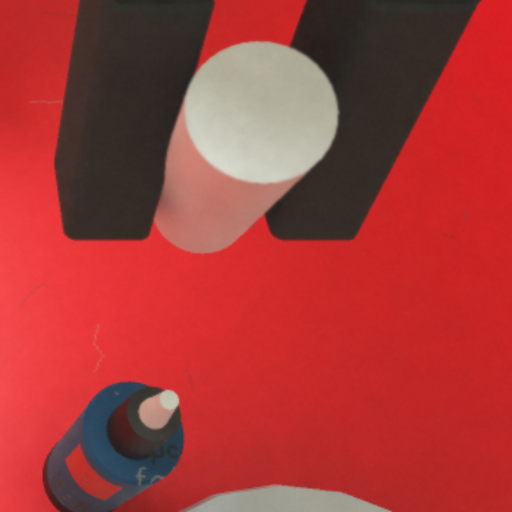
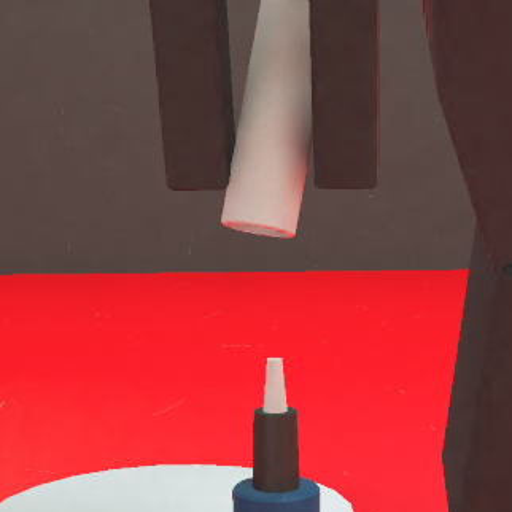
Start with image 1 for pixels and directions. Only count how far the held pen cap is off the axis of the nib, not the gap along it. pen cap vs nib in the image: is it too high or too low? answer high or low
high

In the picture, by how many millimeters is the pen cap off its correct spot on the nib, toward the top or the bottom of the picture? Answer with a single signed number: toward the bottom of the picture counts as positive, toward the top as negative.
-18.7 mm

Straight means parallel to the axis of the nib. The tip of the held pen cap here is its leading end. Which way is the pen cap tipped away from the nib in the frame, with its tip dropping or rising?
rising

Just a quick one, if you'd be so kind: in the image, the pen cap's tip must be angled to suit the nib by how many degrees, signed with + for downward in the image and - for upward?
+12°

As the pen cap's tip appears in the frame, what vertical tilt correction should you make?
Tip tilted down

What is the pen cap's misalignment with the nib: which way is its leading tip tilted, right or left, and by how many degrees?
Right, 10 degrees
